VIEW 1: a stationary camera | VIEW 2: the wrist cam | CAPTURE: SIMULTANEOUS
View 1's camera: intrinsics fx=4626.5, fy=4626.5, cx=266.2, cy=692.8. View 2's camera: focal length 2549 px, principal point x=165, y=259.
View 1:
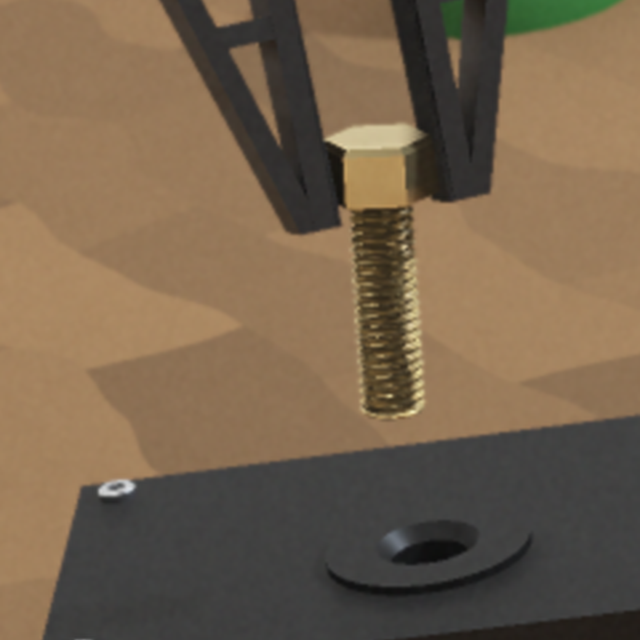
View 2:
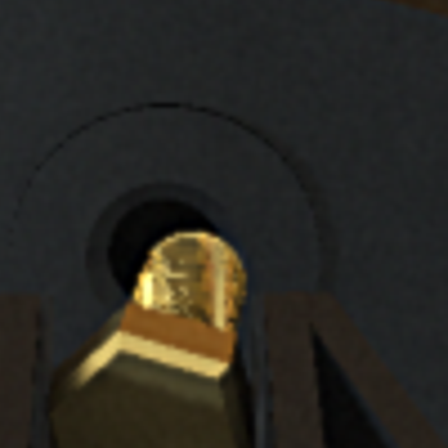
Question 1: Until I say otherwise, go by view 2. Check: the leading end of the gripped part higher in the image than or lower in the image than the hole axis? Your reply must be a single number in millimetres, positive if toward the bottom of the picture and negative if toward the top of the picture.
-3.5
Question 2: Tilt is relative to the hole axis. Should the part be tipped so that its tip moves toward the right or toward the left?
Its tip should move toward the left.
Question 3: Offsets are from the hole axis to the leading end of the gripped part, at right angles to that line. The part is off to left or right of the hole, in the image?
Right
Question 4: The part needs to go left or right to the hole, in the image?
Left
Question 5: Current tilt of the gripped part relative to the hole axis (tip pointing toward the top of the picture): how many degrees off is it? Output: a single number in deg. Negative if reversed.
2
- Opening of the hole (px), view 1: x=427, y=542
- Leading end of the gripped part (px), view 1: x=392, y=410
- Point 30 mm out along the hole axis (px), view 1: x=391, y=317
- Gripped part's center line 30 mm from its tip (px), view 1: x=378, y=171
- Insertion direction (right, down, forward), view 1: [0.16, 0.90, 0.41]
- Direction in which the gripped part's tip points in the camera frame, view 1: [0.07, 0.93, 0.37]
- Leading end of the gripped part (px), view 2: x=194, y=280
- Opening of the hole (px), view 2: x=164, y=259
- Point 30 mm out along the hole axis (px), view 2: x=166, y=364
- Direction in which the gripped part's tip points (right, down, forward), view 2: [0.10, -0.29, 0.95]
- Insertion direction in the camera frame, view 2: [0.00, -0.25, 0.97]
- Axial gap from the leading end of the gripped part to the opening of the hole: 19.6 mm
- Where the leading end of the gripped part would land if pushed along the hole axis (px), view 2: x=191, y=218
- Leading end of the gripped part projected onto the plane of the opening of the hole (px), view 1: x=416, y=556
